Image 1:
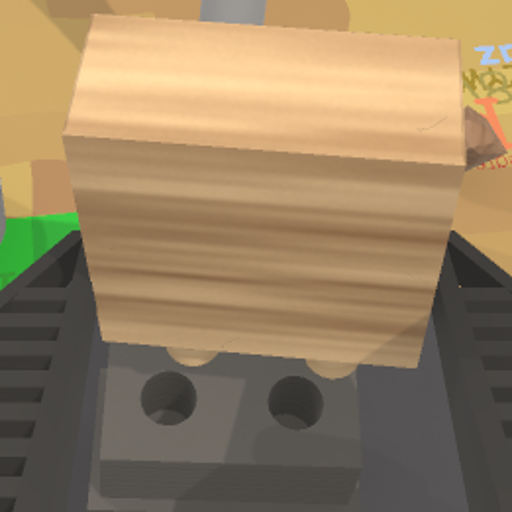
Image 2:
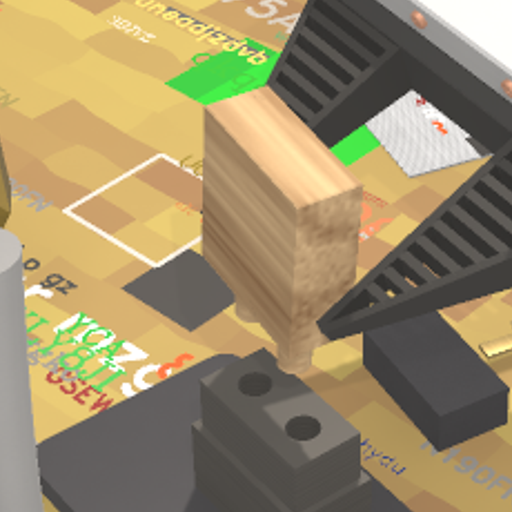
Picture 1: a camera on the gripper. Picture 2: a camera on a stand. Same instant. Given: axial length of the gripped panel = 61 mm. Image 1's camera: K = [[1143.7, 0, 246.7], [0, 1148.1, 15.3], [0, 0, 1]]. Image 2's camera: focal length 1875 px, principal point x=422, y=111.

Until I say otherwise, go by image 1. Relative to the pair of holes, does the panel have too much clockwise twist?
Yes.
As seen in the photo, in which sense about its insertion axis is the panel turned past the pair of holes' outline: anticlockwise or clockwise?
clockwise
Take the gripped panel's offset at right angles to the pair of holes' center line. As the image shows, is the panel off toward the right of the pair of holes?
Yes
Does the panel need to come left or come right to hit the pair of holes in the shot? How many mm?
Left, 3 mm
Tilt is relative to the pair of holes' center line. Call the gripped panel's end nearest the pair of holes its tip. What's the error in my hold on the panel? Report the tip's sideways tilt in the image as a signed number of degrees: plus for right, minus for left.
5°
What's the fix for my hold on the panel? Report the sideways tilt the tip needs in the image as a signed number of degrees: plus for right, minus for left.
-5°
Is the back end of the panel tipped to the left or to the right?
left
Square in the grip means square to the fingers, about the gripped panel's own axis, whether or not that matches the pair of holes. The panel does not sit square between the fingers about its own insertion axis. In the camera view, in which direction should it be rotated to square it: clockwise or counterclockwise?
Counterclockwise
